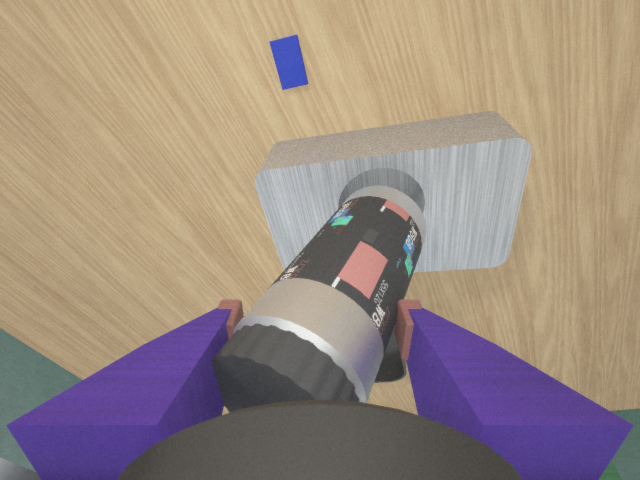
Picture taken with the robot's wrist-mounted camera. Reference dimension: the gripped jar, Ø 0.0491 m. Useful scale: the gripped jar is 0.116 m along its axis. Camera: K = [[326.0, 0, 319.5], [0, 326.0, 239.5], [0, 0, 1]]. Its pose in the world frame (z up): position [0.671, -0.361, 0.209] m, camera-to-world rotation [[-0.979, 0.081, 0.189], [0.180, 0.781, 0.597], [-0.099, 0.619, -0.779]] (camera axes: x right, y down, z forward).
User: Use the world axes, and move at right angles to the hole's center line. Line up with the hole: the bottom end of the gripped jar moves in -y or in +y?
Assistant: -y

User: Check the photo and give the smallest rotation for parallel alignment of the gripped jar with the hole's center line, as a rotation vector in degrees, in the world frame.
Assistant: [-7, -18, 0]

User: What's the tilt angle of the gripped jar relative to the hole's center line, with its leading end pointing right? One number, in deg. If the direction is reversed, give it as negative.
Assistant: 18

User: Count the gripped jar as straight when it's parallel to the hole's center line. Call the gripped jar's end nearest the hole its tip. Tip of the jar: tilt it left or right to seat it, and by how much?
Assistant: Left by 18°

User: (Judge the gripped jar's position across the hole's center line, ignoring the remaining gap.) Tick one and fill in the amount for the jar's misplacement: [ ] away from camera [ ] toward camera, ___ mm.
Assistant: Away from camera, 2.2 mm

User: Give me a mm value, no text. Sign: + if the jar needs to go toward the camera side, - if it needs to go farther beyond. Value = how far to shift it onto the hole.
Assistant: 2.2

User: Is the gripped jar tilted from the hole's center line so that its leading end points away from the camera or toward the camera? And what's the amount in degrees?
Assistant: 8 degrees away

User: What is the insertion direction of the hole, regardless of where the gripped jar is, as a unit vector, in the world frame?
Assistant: [0.00, 0.00, -1.00]

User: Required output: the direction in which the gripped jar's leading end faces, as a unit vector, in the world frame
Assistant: [-0.31, 0.13, -0.94]

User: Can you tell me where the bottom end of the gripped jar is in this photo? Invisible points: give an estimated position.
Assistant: (381, 225)

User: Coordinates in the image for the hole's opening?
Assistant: (380, 207)

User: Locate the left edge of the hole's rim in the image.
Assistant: (338, 211)

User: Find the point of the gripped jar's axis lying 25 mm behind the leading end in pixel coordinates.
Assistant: (368, 248)

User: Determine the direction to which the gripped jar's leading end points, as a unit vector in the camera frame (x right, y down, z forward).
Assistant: [0.42, -0.51, 0.75]

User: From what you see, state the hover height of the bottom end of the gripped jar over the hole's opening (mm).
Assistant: 15.4

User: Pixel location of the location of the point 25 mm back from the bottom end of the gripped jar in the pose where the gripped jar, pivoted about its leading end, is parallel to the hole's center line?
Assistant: (384, 254)

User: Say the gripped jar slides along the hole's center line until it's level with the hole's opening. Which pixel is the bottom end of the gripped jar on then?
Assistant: (380, 210)
